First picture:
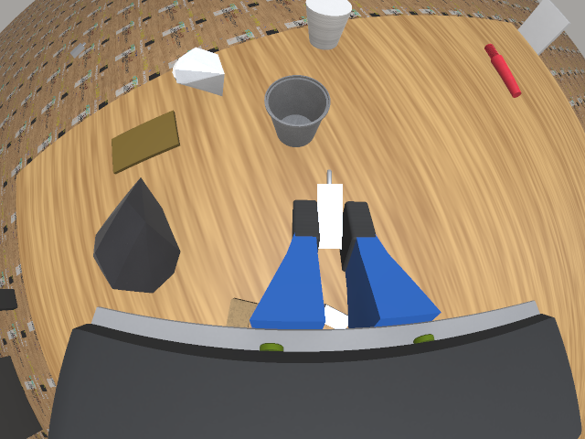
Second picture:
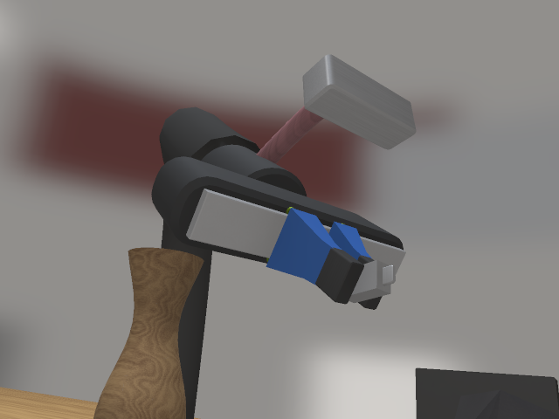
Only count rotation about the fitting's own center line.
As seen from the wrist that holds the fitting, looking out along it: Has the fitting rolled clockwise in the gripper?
no

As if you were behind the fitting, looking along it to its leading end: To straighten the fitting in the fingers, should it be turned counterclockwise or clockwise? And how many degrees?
7° clockwise

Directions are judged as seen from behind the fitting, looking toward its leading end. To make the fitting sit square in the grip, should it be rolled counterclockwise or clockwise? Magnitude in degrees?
7° clockwise

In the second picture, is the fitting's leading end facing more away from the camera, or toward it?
toward

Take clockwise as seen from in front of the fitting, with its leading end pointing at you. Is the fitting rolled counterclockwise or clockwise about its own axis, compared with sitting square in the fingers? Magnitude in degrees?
7° clockwise
